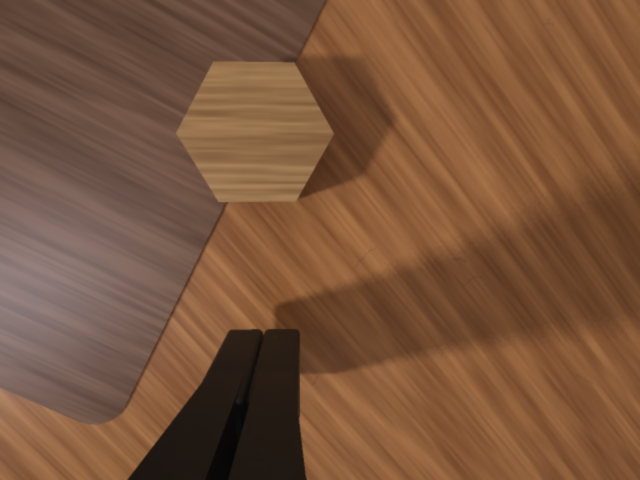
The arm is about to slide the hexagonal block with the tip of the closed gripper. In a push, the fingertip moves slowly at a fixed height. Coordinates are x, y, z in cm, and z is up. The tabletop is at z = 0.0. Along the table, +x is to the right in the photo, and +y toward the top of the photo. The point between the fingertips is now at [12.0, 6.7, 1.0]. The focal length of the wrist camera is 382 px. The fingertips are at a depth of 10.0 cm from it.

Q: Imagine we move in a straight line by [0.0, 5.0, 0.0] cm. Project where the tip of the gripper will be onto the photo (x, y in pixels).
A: [258, 174]

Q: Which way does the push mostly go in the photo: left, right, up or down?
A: up

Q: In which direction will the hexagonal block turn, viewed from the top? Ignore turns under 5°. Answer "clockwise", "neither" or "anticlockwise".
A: neither
